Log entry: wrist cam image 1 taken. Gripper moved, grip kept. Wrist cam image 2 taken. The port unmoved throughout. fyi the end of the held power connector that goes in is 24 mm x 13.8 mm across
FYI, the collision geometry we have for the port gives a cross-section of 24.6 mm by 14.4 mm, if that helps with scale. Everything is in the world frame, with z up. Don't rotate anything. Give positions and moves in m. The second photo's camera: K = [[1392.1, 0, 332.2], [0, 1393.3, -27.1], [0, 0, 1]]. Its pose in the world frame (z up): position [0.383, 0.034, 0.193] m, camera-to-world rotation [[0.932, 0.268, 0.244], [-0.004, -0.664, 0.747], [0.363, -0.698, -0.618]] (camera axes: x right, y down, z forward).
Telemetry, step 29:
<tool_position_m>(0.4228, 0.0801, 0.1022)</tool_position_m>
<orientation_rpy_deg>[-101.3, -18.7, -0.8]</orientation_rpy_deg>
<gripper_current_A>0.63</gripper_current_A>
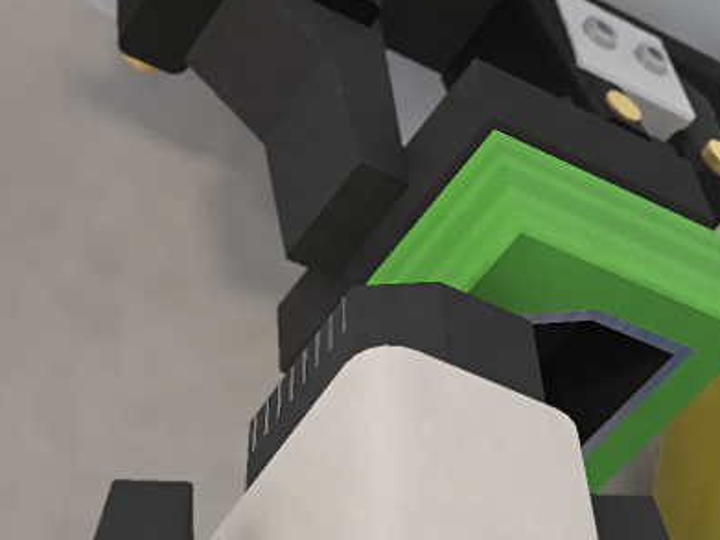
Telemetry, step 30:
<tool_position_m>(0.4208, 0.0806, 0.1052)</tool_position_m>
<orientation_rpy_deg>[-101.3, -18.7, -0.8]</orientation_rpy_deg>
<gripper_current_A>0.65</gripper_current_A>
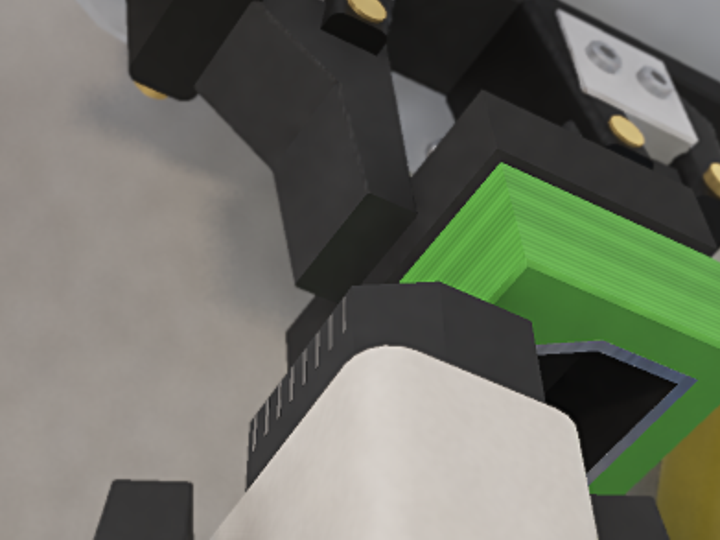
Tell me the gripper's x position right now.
0.4208 m
